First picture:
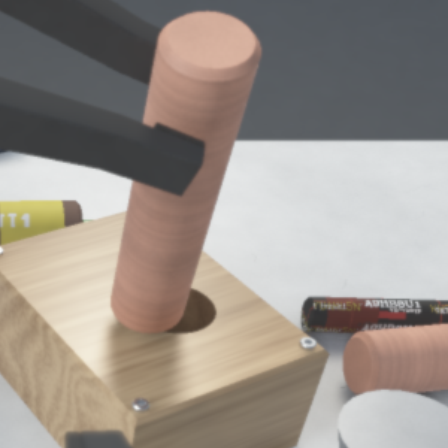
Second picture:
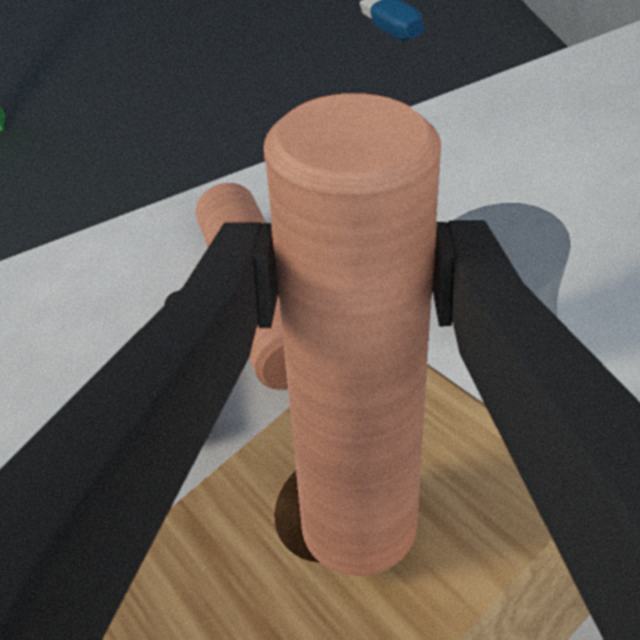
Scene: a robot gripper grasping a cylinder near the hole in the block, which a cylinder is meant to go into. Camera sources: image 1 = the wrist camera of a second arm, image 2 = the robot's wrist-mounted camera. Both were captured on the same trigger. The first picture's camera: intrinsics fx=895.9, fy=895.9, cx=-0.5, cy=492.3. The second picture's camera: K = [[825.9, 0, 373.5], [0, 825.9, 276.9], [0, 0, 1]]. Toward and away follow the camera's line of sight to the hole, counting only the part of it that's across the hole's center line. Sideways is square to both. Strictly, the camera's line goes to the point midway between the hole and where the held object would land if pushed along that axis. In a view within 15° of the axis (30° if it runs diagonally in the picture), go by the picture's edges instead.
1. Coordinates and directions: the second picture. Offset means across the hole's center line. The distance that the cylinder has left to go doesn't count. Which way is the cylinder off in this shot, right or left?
It's off to the right.
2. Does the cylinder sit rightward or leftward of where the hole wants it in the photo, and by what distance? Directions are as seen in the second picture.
Rightward, 2.4 mm
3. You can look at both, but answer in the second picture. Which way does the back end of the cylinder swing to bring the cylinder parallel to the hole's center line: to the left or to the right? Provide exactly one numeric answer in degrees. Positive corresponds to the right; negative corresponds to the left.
-15
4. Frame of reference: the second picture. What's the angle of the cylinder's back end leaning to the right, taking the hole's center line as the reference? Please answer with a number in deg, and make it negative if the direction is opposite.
15
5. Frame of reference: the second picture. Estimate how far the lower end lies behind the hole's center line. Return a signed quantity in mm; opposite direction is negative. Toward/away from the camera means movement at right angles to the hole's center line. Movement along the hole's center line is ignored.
-11.7
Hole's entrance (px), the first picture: (174, 308)
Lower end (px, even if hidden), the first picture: (146, 307)
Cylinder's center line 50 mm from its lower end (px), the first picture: (173, 196)
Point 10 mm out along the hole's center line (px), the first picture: (178, 283)
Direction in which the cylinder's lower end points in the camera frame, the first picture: [-0.01, 0.46, 0.89]
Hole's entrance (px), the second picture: (333, 503)
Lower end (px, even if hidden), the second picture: (359, 527)
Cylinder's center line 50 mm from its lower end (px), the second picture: (357, 373)
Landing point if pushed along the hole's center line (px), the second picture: (364, 535)
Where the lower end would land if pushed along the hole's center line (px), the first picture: (144, 316)
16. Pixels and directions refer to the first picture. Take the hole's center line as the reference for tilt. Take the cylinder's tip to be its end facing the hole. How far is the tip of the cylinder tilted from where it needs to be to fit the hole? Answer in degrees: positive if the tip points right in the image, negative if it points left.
-3°
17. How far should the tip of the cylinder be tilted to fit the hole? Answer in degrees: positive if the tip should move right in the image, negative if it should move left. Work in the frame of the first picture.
+3°
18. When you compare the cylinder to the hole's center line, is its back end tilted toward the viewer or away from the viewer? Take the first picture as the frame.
Toward
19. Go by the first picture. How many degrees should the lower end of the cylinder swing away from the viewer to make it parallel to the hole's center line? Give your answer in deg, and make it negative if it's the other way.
-15
